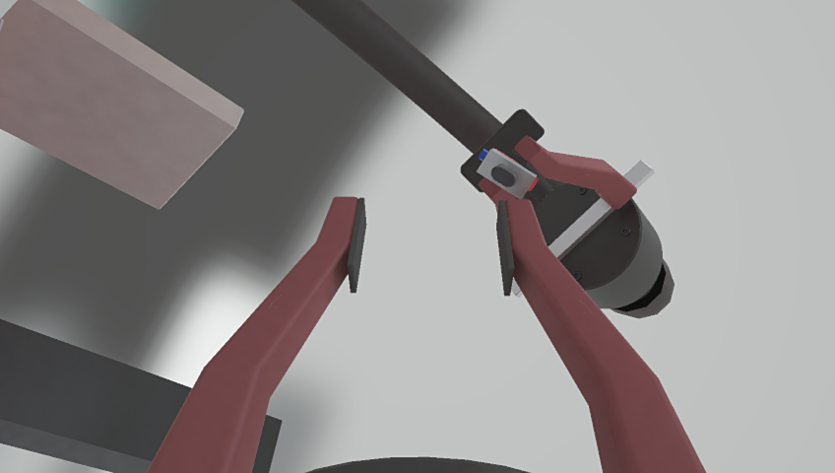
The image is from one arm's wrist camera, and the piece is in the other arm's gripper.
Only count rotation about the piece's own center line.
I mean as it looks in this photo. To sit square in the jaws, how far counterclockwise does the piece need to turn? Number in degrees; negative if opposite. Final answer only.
-12
